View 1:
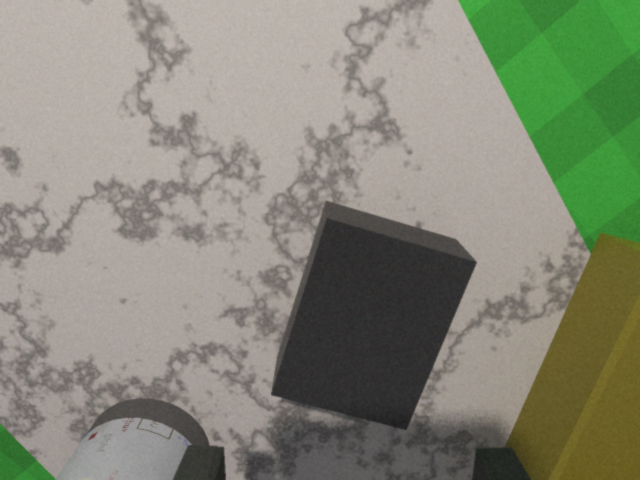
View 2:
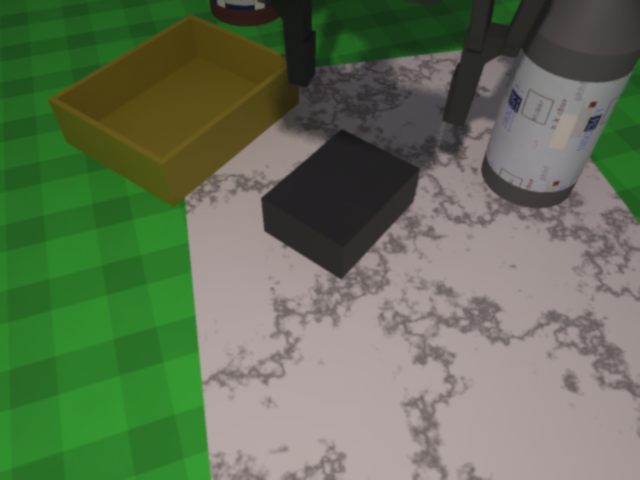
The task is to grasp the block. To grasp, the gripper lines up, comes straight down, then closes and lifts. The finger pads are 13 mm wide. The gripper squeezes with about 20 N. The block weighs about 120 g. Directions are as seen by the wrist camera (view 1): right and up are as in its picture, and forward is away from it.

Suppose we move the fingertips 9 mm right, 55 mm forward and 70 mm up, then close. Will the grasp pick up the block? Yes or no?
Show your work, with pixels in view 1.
Open fingertips: [273, 234] and [454, 235]
Their height above the table: 9 mm
Way in: a finger hits the block at [468, 267].
Answer: No
